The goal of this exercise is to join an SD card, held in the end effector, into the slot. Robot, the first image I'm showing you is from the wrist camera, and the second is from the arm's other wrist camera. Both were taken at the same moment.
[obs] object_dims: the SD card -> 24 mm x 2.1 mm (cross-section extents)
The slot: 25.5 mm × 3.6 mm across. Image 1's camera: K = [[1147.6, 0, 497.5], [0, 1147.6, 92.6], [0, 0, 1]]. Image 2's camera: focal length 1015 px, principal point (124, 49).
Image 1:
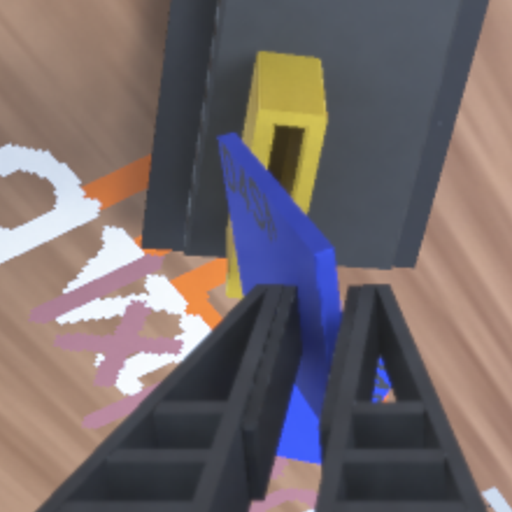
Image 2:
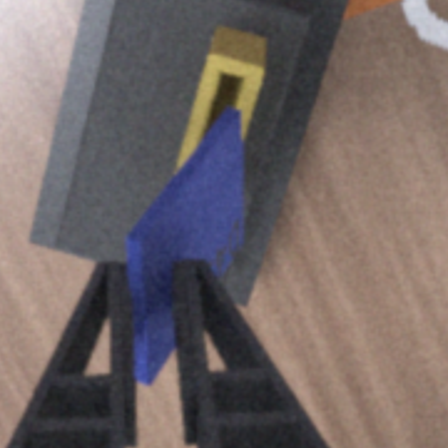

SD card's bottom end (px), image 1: (239, 221)
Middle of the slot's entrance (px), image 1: (274, 210)
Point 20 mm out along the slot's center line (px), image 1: (278, 320)
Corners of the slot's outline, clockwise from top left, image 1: (275, 127), (305, 130), (273, 287), (246, 285)
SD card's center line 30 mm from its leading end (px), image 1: (329, 344)
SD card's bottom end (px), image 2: (236, 176)
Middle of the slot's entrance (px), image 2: (210, 150)
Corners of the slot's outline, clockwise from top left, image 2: (221, 72), (245, 78), (200, 224), (178, 218)
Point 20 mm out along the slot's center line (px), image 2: (198, 212)
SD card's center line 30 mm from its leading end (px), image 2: (145, 305)
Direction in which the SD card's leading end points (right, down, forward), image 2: [0.47, -0.45, 0.76]
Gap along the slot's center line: 4 mm
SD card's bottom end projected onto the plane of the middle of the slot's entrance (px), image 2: (237, 164)
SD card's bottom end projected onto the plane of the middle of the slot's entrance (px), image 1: (239, 201)
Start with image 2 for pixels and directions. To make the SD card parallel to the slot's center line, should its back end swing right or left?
Right
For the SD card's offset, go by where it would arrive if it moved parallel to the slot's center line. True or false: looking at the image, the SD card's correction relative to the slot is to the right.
False
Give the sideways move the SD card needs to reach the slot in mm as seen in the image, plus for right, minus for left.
-4 mm
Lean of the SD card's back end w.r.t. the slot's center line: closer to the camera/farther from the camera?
Farther
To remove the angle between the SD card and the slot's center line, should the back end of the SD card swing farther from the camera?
No
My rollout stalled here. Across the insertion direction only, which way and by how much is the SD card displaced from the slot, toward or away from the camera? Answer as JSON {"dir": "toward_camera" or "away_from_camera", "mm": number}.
{"dir": "away_from_camera", "mm": 2}
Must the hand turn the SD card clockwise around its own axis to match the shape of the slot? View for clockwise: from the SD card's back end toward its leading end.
Yes
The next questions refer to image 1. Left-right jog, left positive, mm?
-4 mm
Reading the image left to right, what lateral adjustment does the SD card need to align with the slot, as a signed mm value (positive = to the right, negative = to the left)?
+4 mm
